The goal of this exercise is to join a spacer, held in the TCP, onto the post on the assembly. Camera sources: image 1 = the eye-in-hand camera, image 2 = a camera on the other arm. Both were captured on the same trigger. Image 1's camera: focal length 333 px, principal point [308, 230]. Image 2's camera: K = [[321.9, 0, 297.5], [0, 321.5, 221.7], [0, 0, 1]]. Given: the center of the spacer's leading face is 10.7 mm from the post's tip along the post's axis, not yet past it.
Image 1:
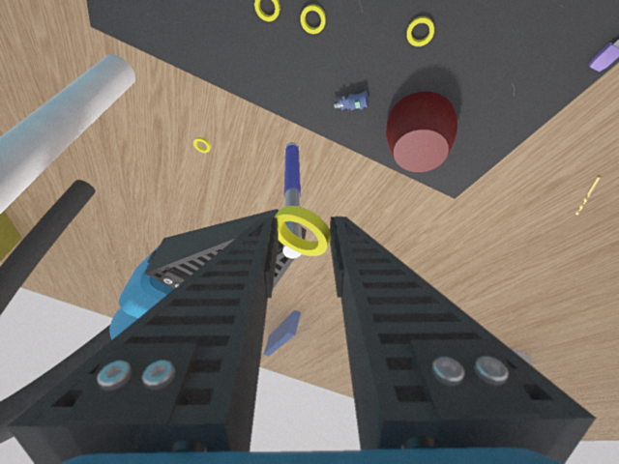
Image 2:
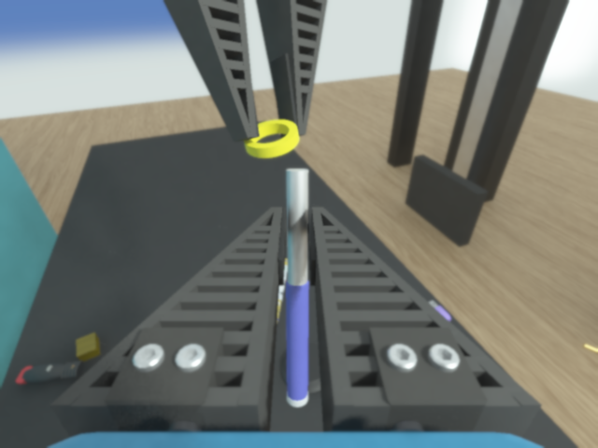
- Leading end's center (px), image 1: [303, 227]
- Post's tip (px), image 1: [292, 251]
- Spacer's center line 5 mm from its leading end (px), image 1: [299, 235]
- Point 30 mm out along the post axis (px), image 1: [293, 296]
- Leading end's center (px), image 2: [272, 143]
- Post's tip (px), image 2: [297, 169]
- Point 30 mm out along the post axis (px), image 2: [297, 96]
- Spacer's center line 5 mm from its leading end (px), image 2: [270, 134]
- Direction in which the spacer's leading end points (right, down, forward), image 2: [0.16, 0.71, 0.68]
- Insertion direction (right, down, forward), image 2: [0.00, 0.96, 0.27]
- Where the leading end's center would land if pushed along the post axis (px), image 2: [273, 165]
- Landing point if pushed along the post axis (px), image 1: [303, 213]

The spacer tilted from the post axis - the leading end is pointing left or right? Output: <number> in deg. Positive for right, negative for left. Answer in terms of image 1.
26

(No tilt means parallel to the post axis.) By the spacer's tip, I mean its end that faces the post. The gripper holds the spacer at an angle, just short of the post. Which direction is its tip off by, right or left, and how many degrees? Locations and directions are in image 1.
Right, 26 degrees

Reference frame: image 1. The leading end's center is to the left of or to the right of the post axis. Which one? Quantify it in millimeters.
Right, 6 mm

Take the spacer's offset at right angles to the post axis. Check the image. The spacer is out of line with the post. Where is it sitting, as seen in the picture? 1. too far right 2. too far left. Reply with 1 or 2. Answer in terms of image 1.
1

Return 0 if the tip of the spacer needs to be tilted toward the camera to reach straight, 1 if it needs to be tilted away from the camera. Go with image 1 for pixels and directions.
1

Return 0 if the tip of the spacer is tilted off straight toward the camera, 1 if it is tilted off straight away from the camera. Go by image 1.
0

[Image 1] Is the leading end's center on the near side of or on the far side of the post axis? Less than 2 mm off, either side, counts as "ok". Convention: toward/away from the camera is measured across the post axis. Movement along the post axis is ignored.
Near side

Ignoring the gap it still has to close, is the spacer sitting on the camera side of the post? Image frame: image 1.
Yes

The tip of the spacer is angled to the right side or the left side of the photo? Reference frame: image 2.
It is angled to the right side.

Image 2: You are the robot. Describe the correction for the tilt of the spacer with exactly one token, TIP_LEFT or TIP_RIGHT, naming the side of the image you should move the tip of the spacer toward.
TIP_LEFT
